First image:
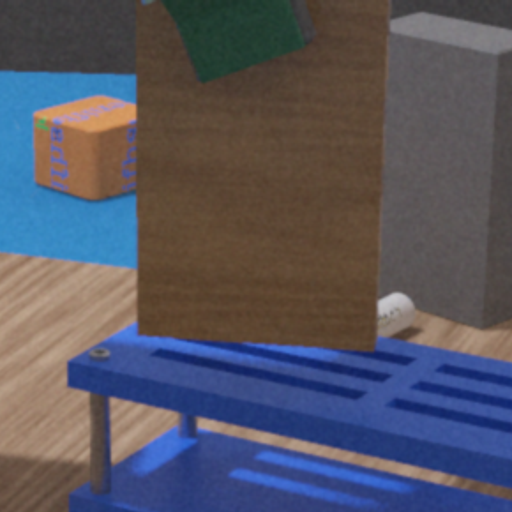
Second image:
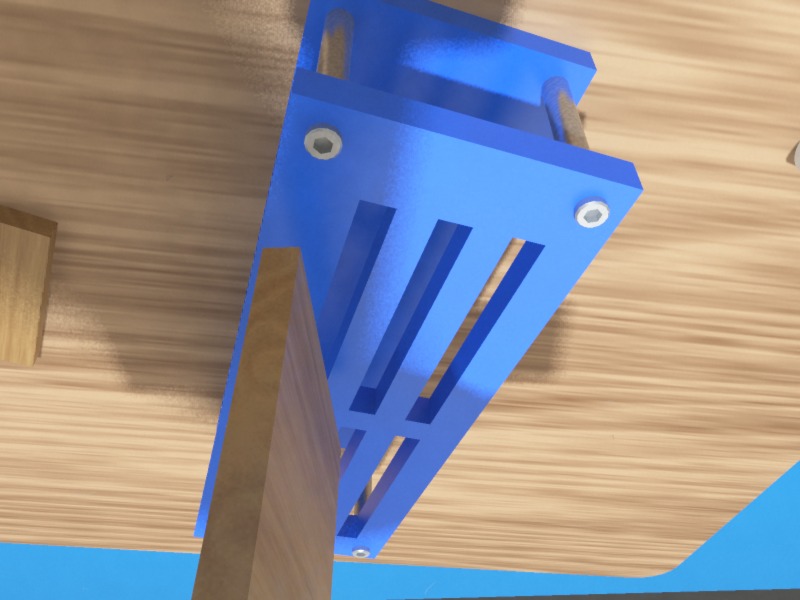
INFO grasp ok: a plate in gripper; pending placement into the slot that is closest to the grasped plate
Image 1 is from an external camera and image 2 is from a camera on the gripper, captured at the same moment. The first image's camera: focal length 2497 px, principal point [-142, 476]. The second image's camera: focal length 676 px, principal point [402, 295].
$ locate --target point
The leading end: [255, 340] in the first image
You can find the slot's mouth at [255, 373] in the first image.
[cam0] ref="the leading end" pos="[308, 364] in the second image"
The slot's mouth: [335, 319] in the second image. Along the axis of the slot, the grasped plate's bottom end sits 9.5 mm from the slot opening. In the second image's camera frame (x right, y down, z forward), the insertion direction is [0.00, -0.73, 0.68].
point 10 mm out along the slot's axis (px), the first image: [256, 332]
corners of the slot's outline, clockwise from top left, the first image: [147, 355], [160, 347], [368, 392], [357, 400]
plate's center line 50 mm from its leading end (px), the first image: [259, 125]
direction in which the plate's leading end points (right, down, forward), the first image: [0.05, 0.91, 0.40]
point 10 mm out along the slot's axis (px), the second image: [331, 365]
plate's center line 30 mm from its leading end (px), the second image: [288, 542]
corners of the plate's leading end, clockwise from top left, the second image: [262, 246], [300, 245], [341, 447], [314, 448]
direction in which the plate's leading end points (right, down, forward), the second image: [0.00, -0.73, 0.68]
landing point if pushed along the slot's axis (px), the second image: [313, 321]
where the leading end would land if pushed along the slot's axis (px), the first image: [254, 379]
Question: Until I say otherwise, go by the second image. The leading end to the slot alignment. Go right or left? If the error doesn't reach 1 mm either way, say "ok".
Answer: right
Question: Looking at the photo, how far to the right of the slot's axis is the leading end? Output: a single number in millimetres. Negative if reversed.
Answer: -4
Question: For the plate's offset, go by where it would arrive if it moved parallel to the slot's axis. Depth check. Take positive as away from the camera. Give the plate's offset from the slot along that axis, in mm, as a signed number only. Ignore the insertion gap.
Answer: +1
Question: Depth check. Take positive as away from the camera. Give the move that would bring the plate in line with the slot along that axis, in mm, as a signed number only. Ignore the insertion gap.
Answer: -1
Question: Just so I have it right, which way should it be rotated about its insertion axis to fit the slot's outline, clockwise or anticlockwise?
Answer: Clockwise
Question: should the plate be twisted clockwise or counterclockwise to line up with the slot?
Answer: clockwise
